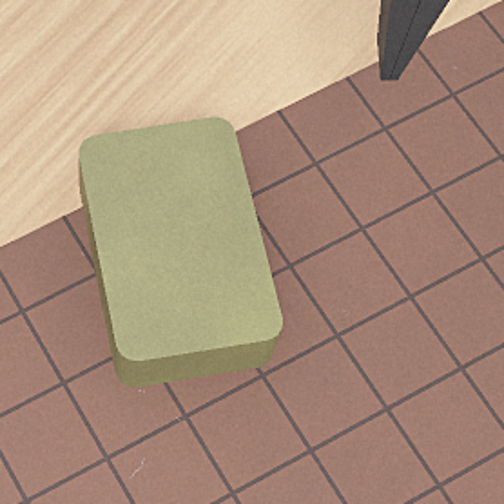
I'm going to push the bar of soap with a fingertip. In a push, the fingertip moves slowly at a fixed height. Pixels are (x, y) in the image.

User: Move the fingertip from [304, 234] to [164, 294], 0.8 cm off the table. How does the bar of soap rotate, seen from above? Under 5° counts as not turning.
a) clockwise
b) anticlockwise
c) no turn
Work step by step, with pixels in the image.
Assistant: In the image, it goes mostly left.
The center of mass is at [175, 250]. Projected to the push's height, it's at [174, 256].
The push's line passes below the center of mass.
Pushing left, below the center of mass, turns it clockwise.
Answer: a
